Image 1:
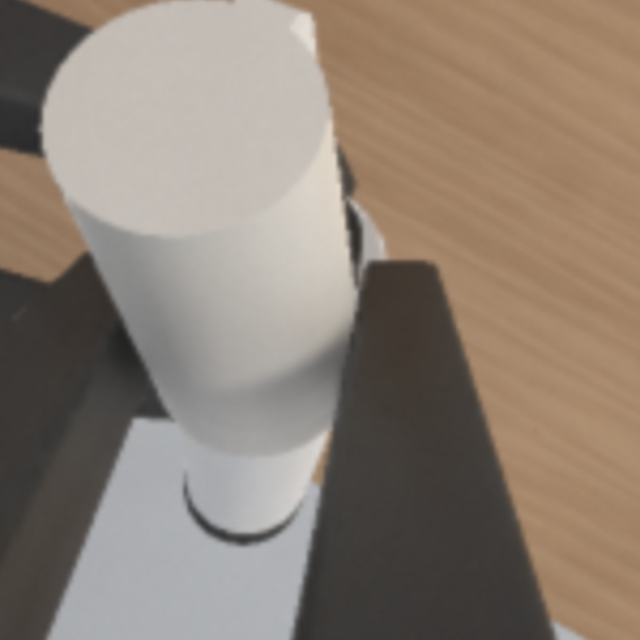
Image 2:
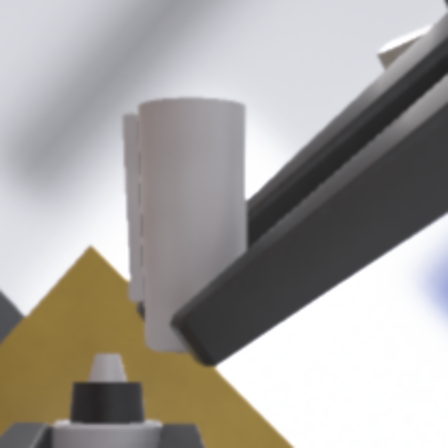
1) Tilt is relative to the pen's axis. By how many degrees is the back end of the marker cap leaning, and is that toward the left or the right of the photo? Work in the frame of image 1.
11°, toward the left.
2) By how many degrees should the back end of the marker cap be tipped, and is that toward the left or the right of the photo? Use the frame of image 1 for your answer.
11°, toward the right.
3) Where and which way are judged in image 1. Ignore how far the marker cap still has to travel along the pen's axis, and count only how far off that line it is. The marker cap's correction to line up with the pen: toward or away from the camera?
Away
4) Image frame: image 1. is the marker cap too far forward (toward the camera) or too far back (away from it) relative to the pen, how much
too far forward, 15.9 mm
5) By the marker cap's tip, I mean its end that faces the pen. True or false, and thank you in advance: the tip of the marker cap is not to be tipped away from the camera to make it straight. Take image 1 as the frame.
False
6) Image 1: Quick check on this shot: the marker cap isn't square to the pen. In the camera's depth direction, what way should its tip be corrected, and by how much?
Away from the camera, 4°
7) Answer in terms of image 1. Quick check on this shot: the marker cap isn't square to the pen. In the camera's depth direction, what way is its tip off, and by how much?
Toward the camera, 4°
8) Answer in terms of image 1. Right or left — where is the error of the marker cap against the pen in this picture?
Left
